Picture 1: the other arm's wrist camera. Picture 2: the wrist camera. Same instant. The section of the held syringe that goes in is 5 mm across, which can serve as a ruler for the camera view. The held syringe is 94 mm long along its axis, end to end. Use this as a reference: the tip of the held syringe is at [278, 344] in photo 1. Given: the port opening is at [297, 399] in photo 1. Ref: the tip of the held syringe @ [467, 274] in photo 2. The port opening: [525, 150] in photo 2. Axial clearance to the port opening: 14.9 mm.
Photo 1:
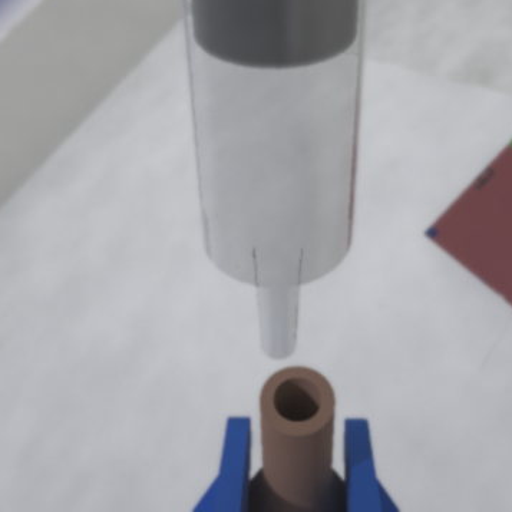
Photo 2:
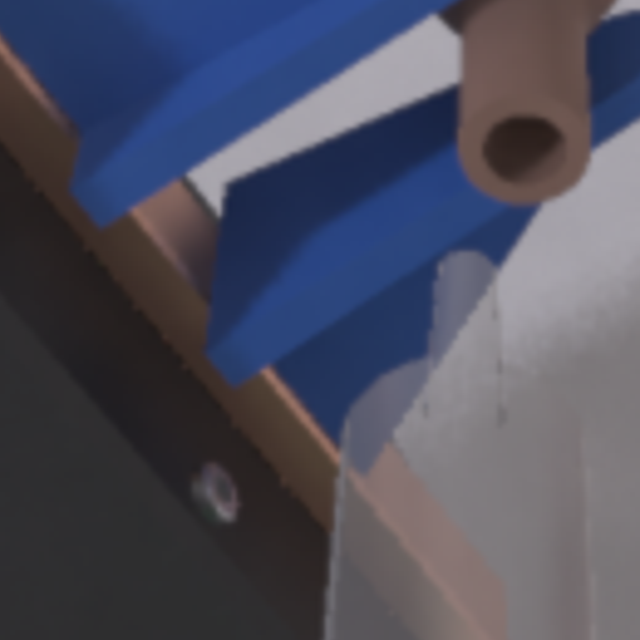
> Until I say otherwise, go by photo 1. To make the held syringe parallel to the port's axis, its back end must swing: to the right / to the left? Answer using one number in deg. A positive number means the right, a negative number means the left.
-0.3
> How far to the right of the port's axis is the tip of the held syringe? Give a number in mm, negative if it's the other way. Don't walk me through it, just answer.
-2.2
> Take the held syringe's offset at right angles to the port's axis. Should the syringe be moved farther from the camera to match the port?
Yes
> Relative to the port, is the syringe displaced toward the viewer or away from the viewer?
Toward the viewer
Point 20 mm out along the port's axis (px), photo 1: [297, 288]
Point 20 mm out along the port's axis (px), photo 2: [528, 323]
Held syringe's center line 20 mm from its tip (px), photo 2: [462, 482]
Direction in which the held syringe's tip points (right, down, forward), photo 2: [0.06, -0.48, 0.88]
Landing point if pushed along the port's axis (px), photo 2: [469, 149]
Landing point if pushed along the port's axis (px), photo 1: [280, 424]
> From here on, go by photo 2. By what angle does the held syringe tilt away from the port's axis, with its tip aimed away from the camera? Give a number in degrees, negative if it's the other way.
-0.5
